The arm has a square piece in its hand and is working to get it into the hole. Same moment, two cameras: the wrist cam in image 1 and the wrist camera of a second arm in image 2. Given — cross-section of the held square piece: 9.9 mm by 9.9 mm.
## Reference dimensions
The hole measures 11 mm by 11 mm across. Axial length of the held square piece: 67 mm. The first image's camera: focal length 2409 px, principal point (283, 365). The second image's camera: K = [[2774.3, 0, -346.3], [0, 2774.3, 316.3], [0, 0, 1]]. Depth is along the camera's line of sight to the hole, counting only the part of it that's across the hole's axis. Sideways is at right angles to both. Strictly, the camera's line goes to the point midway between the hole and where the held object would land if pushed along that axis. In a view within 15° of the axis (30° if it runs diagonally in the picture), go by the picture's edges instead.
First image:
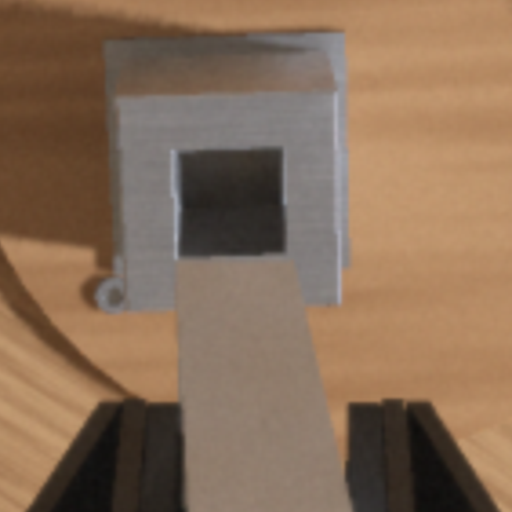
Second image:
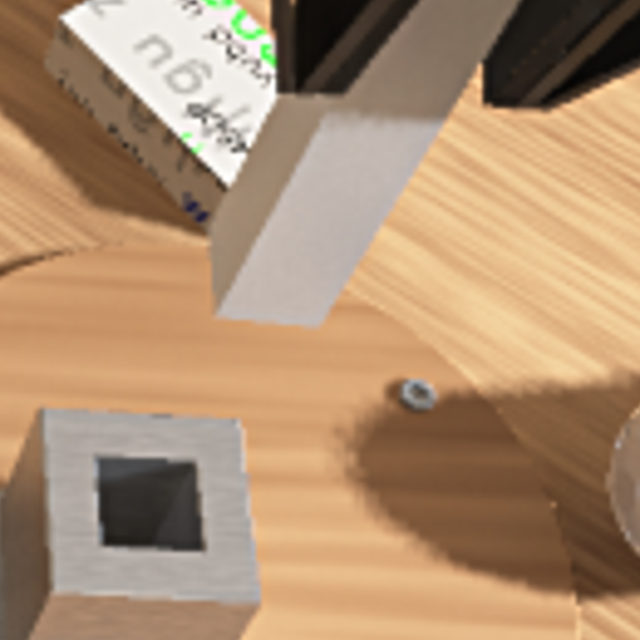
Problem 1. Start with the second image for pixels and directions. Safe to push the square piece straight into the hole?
Yes. It's lined up and straight, so guide it straight in.
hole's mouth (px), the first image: (229, 203)
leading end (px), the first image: (235, 317)
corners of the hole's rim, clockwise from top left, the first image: (173, 151), (282, 148), (285, 254), (177, 258)
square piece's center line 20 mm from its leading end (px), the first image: (244, 389)
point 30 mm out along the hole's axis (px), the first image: (231, 281)
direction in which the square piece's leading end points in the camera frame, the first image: [-0.05, -0.29, 0.95]
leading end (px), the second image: (261, 279)
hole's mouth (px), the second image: (149, 502)
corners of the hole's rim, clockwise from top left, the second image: (94, 453), (195, 459), (204, 551), (101, 545)
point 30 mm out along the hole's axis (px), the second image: (223, 356)
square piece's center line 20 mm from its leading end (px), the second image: (331, 157)
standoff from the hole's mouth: 43.2 mm
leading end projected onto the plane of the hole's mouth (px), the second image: (150, 498)
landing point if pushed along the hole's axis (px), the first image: (231, 199)
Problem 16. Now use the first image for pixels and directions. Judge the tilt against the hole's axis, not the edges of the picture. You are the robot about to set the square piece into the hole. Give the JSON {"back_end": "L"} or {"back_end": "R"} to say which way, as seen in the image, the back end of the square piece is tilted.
{"back_end": "R"}
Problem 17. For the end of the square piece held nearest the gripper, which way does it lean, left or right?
right
